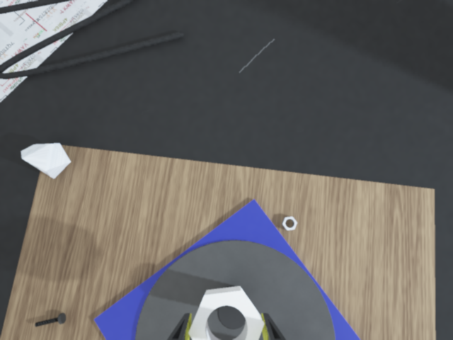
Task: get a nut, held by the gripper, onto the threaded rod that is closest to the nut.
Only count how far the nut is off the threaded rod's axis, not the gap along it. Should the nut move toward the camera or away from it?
away
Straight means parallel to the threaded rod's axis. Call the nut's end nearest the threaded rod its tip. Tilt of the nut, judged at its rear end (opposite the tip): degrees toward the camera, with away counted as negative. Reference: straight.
3.9°
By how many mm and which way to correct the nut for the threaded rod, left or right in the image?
4.0 mm right
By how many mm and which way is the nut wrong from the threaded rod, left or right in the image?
4.0 mm left
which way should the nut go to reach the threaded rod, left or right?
right
